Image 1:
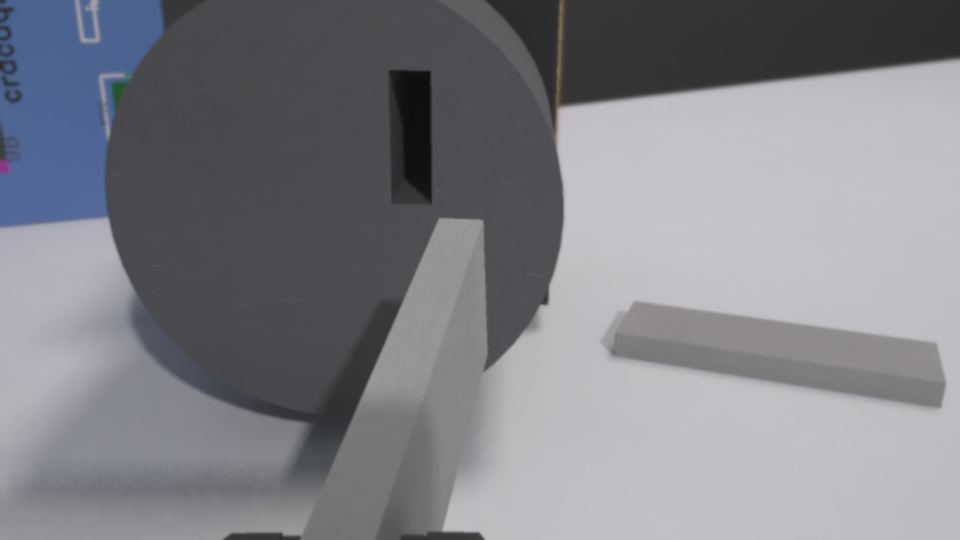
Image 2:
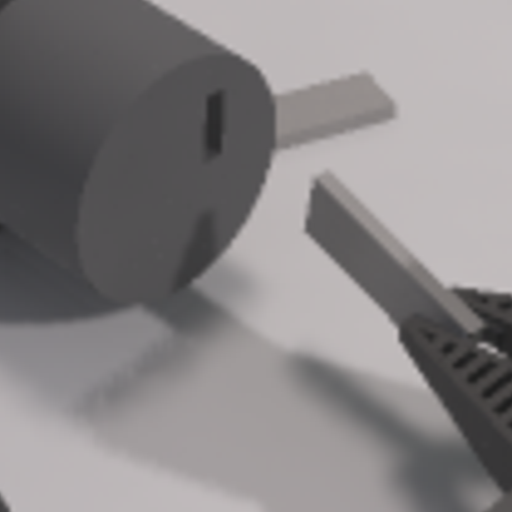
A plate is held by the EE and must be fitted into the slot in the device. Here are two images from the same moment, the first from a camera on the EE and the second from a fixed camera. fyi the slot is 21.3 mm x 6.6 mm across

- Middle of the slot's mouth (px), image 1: (410, 139)
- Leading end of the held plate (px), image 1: (464, 287)
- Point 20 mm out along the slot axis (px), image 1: (394, 168)
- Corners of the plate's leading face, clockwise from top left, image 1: (439, 217), (483, 219), (487, 353), (447, 350)
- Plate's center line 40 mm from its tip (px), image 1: (394, 501)
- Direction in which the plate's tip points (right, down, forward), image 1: [0.15, -0.49, 0.86]
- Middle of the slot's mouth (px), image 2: (214, 126)
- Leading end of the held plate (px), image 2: (315, 199)
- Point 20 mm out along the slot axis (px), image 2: (265, 158)
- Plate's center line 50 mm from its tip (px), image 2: (431, 317)
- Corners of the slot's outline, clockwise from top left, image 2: (205, 97), (223, 88), (222, 153), (205, 163)
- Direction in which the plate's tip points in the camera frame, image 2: [-0.61, -0.68, 0.41]
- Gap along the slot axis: 29.9 mm
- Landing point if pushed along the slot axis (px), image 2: (240, 152)
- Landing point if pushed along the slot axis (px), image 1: (474, 222)

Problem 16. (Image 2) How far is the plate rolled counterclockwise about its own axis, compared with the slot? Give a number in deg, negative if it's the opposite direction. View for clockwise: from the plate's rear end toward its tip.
+1

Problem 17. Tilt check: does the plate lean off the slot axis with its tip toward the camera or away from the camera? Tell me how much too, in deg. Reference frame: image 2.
Toward, 2°

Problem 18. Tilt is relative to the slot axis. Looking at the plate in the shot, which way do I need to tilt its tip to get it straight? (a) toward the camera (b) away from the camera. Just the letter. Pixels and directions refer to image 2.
b

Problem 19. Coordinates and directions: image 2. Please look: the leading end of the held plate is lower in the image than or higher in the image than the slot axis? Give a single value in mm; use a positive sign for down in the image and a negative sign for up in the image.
+2.2

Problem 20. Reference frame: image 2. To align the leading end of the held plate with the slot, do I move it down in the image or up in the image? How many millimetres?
Up, 2.2 mm

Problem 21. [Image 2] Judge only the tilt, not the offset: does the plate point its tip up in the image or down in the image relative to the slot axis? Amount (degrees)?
Up, 11°

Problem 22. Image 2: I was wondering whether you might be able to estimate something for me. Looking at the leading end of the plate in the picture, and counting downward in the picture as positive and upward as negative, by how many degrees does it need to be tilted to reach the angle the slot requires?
+11°

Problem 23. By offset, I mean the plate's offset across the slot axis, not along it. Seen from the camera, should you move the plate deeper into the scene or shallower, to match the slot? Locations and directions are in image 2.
Shallower

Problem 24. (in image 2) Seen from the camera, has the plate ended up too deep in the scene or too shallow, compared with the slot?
Too deep
